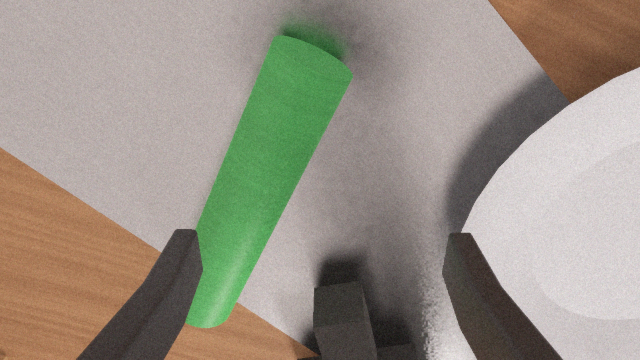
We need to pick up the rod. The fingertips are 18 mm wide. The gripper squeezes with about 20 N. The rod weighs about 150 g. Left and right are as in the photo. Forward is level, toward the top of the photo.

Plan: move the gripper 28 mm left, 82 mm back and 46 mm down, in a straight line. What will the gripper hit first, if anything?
Nothing
